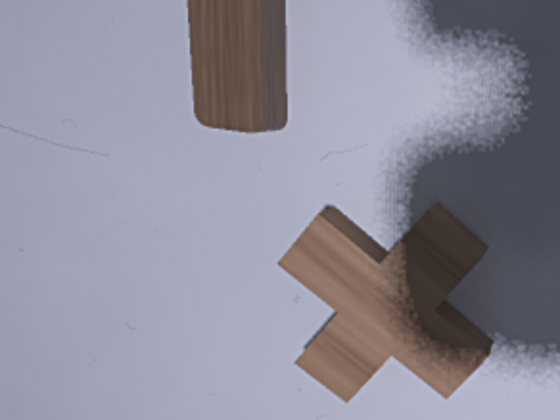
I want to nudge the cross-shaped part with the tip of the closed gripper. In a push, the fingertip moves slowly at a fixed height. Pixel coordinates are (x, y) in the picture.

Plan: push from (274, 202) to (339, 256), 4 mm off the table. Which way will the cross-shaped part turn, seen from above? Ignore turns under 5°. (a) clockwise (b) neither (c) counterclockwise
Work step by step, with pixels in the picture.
In the picture, it goes mostly right.
The center of mass is at (391, 304). Projected to the push's height, it's at (394, 301).
The push's line passes through the center of mass.
Pushing right, through the center of mass, slides it with almost no turn.
Answer: b
